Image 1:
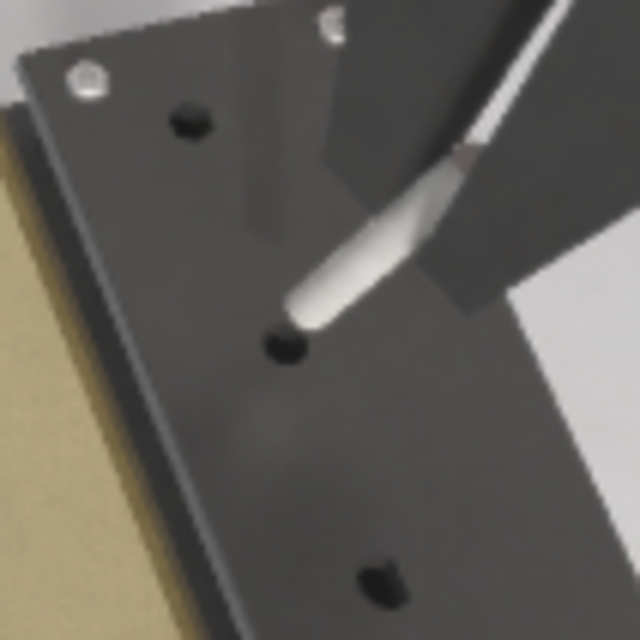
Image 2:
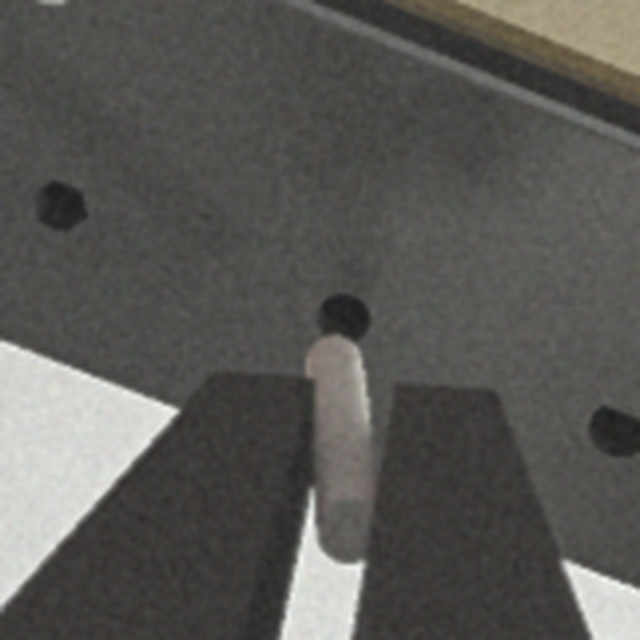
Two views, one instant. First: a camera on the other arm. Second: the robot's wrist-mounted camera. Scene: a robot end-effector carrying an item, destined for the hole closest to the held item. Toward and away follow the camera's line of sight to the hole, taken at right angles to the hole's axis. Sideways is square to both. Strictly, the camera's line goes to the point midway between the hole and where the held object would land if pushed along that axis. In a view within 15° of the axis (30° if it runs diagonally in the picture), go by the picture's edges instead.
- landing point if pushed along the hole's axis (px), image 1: (286, 343)
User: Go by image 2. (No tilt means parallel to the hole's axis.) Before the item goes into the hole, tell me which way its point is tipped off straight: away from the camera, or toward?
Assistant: Away
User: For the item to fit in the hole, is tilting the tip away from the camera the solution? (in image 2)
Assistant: No
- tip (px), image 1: (307, 308)
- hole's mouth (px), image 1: (285, 343)
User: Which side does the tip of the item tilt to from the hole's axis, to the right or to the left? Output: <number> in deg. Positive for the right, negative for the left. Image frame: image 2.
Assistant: -6
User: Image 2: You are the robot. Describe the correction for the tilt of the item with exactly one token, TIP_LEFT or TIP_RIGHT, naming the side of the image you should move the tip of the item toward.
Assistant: TIP_RIGHT
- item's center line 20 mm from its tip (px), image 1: (405, 224)
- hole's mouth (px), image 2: (343, 319)
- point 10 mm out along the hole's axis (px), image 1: (310, 300)
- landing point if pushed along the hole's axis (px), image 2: (344, 318)
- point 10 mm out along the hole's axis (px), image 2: (330, 372)
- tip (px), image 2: (333, 362)
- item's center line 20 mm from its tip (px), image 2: (342, 453)
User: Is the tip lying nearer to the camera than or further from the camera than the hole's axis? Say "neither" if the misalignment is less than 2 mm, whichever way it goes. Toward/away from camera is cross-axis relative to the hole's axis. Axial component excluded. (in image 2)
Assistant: neither
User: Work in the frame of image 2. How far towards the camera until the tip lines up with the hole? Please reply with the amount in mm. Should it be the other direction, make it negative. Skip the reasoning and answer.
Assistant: -0.1
